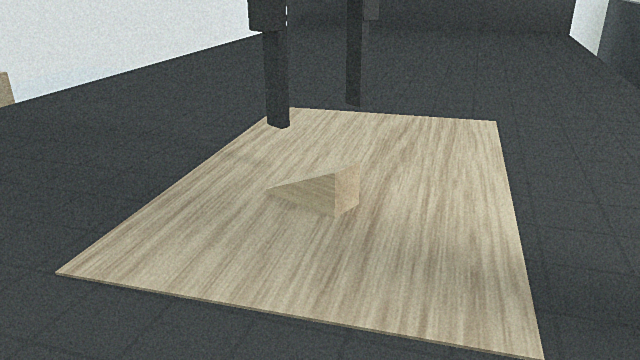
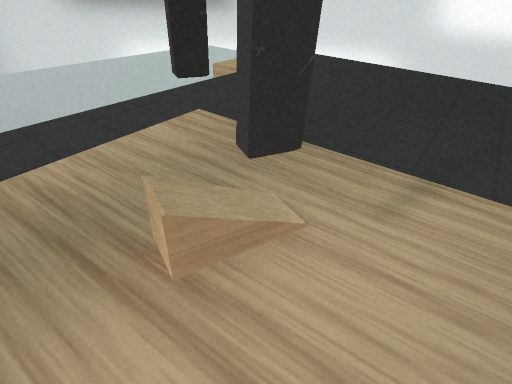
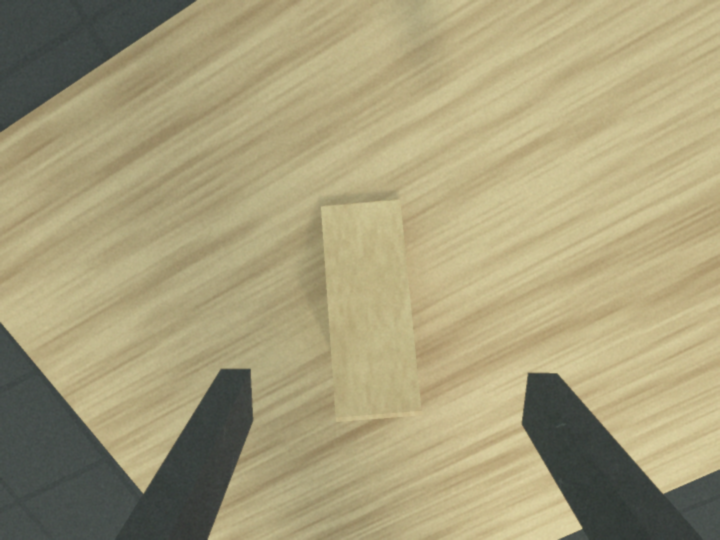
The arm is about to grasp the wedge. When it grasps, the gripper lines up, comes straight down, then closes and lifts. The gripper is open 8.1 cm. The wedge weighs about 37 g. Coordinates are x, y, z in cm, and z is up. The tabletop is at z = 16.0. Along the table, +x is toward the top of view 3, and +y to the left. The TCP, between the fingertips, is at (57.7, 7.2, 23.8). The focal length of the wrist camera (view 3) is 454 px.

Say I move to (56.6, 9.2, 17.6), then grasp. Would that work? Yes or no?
Yes

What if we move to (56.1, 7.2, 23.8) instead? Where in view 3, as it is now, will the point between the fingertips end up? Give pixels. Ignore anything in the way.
(388, 443)

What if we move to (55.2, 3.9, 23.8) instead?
(494, 467)
